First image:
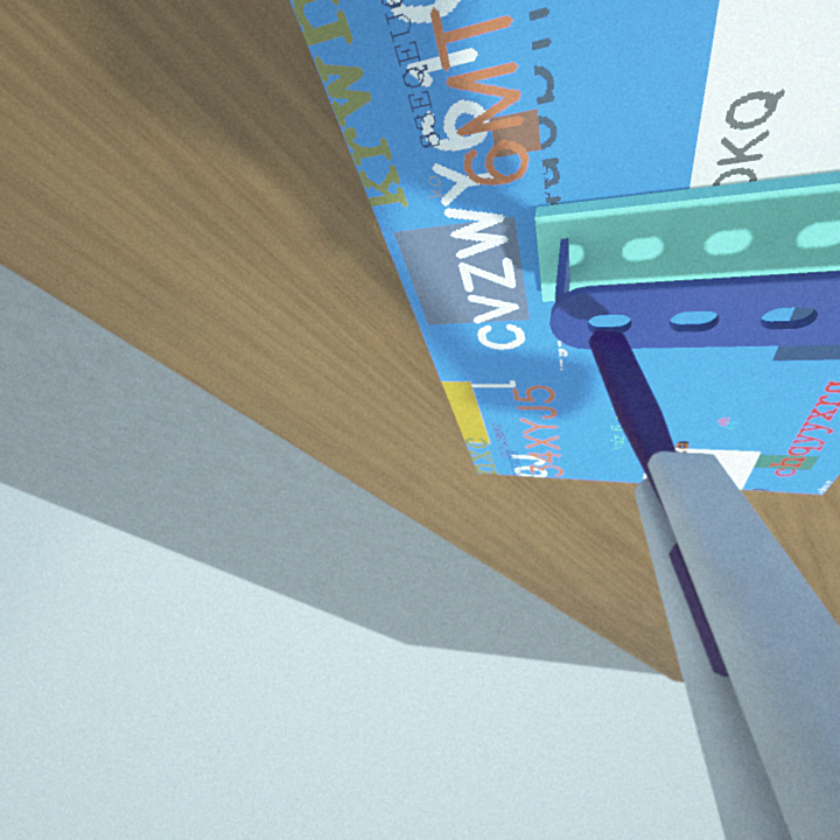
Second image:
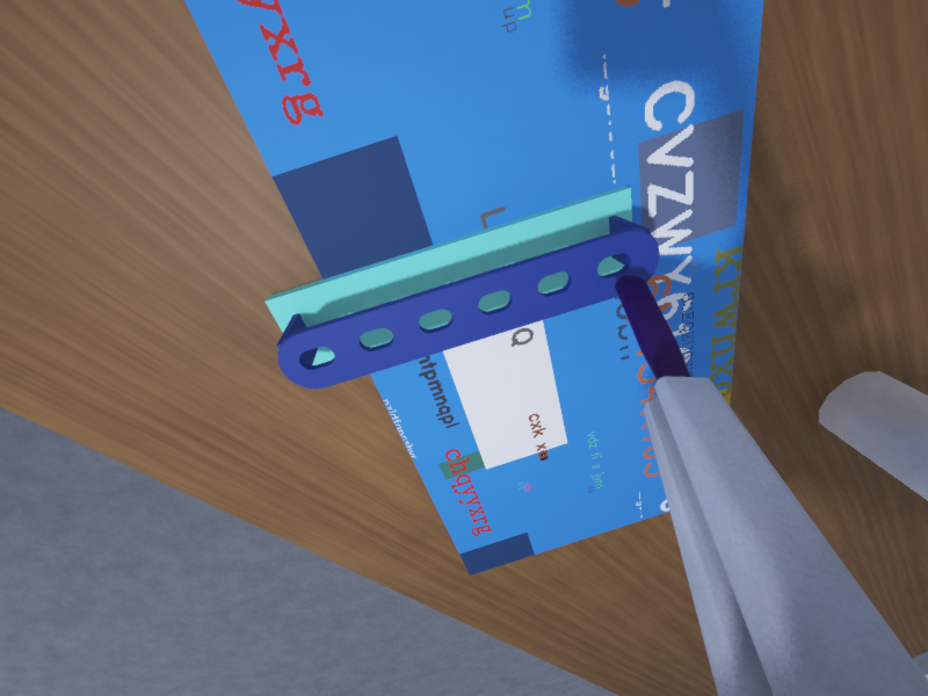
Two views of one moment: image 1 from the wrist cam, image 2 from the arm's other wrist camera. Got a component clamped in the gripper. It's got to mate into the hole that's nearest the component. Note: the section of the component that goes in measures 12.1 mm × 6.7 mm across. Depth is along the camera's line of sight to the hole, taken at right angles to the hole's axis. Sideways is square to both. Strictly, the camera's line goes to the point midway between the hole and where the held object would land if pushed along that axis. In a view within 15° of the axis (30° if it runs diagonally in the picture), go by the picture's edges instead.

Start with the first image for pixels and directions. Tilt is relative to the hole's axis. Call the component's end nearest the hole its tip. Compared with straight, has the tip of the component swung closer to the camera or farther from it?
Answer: farther
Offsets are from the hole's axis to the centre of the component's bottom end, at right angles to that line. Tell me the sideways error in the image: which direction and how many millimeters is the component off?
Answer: Left, 1.5 mm
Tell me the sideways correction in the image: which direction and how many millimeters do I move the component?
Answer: Right, 1.5 mm
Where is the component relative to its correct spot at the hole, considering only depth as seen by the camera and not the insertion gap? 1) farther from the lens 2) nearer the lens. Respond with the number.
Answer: 2
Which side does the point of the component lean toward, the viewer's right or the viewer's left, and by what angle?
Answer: The viewer's left, 14°
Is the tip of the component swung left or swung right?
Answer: It's swung left.
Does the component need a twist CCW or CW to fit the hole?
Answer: It needs a 14° twist CCW.
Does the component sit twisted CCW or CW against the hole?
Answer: It sits twisted 14° CW.
